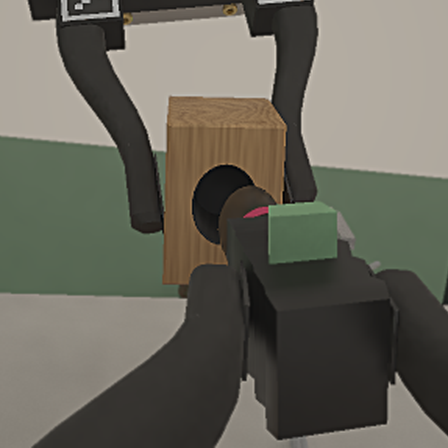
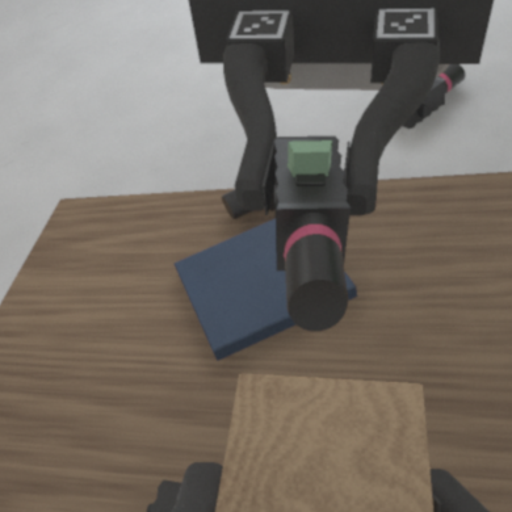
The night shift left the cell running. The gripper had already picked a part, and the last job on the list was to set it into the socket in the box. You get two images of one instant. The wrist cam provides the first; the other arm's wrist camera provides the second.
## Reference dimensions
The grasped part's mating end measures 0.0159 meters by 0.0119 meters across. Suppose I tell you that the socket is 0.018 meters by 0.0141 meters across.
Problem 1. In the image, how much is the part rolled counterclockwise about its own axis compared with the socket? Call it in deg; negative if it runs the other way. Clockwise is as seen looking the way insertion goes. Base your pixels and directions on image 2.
3.1
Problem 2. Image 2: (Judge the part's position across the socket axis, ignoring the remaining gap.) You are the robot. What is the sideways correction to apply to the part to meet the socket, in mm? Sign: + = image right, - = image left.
+2.8 mm
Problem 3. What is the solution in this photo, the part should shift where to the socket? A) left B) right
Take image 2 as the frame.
B
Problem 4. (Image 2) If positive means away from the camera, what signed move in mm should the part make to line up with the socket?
+5.0 mm
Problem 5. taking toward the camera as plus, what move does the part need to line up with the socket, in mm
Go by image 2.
-5.0 mm
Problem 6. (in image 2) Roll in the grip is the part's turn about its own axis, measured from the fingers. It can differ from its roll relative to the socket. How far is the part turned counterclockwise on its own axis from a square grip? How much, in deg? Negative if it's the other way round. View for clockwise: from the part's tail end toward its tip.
3.1
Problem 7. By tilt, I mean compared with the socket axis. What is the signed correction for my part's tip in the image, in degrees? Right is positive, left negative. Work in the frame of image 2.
-6.8°
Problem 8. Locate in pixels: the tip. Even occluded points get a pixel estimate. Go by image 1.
[248, 225]
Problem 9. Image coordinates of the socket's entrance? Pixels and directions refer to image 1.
[225, 205]
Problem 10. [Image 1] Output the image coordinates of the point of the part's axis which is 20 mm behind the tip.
[276, 271]
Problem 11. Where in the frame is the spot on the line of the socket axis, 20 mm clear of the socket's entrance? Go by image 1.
[231, 240]
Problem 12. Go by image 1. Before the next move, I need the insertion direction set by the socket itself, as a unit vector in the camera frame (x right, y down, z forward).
[-0.08, -0.15, 0.99]
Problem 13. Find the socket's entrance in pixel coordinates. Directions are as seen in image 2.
[325, 438]
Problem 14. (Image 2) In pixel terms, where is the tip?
[317, 306]
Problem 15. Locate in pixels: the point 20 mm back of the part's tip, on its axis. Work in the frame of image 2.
[311, 237]
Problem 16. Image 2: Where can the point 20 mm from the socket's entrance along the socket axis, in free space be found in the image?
[330, 345]
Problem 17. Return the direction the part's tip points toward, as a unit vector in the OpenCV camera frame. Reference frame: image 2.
[-0.01, 0.73, -0.69]
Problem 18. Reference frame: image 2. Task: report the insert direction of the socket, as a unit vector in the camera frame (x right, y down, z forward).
[-0.13, 0.73, -0.68]
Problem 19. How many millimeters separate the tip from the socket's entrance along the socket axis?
25.2 mm
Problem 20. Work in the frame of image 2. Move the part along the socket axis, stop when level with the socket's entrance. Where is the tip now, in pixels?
[309, 422]
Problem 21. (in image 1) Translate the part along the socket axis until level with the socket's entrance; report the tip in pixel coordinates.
[237, 183]
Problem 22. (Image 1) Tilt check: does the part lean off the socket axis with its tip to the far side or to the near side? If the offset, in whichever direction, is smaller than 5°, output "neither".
neither
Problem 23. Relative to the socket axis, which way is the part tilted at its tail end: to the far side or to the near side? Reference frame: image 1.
far side
